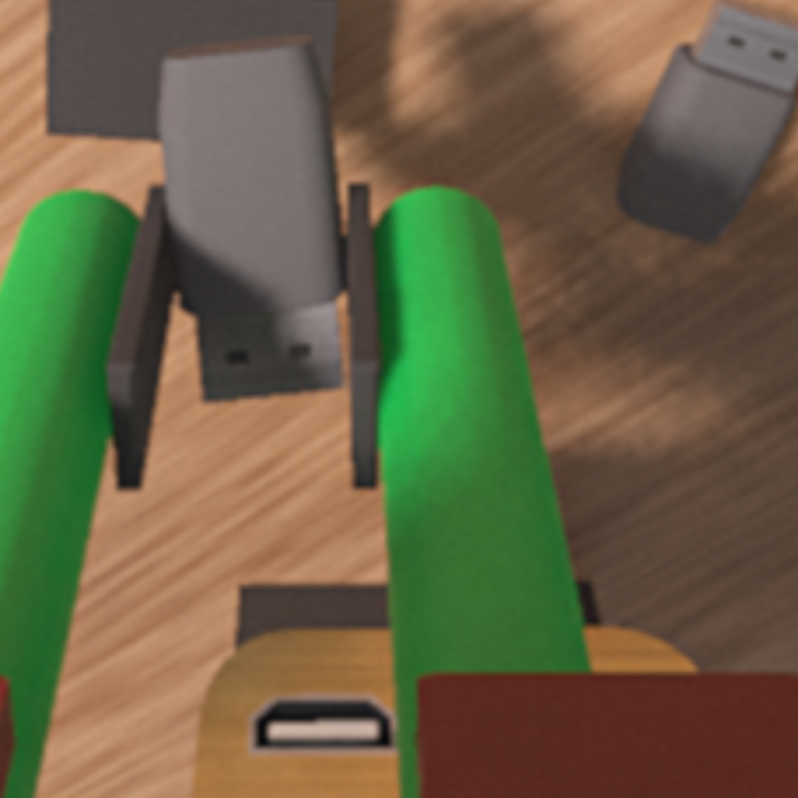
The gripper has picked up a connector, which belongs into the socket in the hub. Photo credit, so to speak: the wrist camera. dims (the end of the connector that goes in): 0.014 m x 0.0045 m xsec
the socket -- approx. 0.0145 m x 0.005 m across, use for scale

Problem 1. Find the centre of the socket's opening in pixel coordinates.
(323, 724)
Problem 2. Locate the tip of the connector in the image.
(274, 388)
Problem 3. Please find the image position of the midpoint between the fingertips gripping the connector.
(260, 235)
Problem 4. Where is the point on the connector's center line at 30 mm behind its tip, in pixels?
(242, 84)
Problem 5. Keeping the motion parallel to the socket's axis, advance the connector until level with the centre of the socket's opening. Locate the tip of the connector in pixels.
(281, 685)
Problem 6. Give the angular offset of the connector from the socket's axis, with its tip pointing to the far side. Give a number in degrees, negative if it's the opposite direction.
-19.5
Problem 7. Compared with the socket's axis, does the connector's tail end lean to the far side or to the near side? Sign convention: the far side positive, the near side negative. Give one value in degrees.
+19.5
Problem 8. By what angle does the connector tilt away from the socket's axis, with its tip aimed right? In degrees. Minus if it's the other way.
+5.4
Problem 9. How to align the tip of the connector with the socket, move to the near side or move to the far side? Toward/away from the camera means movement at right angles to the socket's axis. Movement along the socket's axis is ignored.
near side
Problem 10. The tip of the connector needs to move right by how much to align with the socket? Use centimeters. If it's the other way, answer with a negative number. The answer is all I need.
+0.45
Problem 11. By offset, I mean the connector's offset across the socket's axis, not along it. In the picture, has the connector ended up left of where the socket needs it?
Yes
